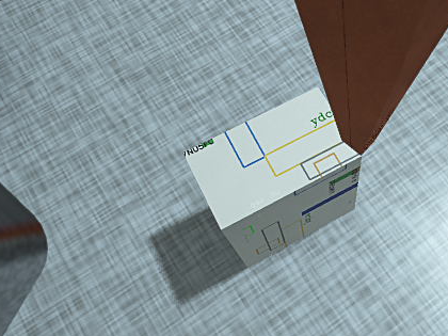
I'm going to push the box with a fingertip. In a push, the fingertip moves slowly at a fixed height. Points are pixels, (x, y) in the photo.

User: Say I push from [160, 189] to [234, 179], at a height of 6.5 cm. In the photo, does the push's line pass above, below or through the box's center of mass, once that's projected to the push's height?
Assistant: Through it

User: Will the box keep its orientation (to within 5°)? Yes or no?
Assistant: Yes
